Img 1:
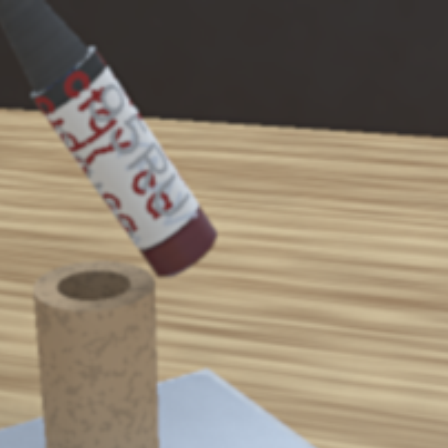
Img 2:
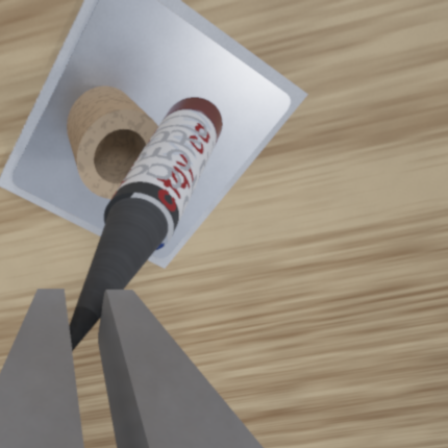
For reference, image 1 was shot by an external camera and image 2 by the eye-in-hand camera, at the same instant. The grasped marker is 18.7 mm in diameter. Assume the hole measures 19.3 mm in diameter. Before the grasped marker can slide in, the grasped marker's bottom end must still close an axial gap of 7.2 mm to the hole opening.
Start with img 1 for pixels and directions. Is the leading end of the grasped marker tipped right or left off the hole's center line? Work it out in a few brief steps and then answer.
Leading end at (188, 256)
50 mm back along its center line: (74, 89)
If it were straight, that would be at (186, 52)
The difference has a component of 113.4 px left
At about 4.25 px/mm, that's 113.4 / 4.25 = 26.7 mm
Its tail end leans asin(26.7 / 50) = 32° that way, so its leading end points right
Final answer: right
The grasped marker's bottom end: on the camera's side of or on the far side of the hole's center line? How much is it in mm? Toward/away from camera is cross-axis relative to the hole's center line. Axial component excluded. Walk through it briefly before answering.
Img 1: leading end at (188, 256), hole at (93, 285)
Img 2: leading end at (193, 124), hole at (120, 157)
Let g be the gap along the axis, d the offset away from img 1's camera, and s the offset to the right in img 1
s ≈ 24.5 mm
In img 1 it looks 5.6 mm out along the axis: 0.92 g + 0.4 d - 0.02 s = 5.6
In img 2 it looks 4.7 mm out along the axis: 0.34 g - 0.94 d + 0.04 s = 4.7
Solving: g = 7.2 mm, d = -1.4 mm
Final answer: camera's side, 1.4 mm
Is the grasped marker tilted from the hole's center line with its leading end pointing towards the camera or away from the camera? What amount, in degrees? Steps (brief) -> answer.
If it were straight, the grasped marker would be seen about 68° from end-on
It's seen about 73° from end-on
Its tail end leans 73 - 68 = 5° away from the camera, so its leading end points towards the camera
Final answer: towards, 5°
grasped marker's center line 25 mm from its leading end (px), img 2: (170, 164)
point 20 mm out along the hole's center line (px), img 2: (131, 175)
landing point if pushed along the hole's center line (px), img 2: (186, 119)
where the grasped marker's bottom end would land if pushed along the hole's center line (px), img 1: (188, 283)
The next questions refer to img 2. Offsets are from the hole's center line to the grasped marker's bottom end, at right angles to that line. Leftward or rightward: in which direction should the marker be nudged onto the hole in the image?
Leftward
